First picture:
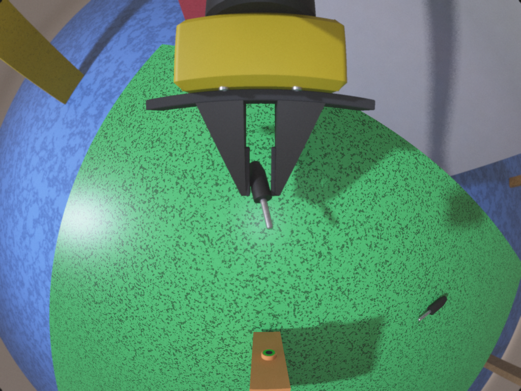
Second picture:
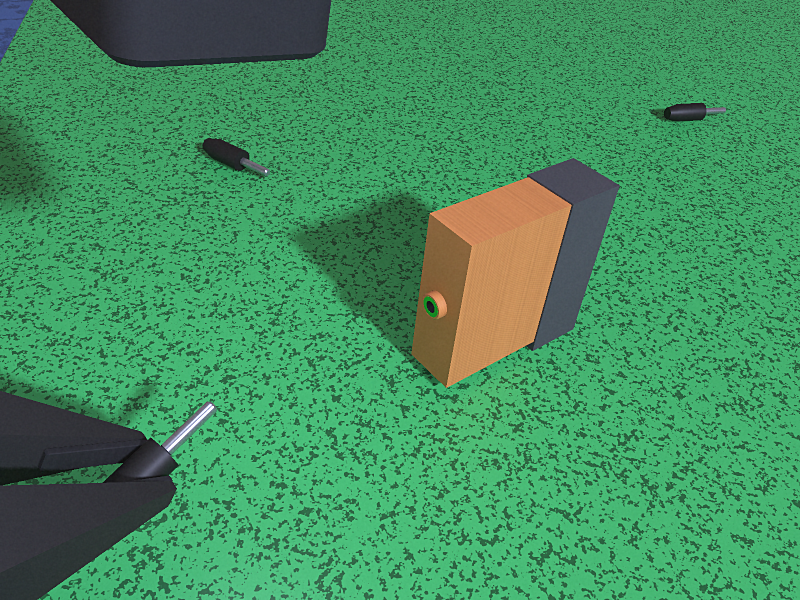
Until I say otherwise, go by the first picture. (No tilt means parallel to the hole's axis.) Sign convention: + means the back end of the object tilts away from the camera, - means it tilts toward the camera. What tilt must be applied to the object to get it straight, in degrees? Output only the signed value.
-16
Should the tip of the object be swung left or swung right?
It should be swung left.
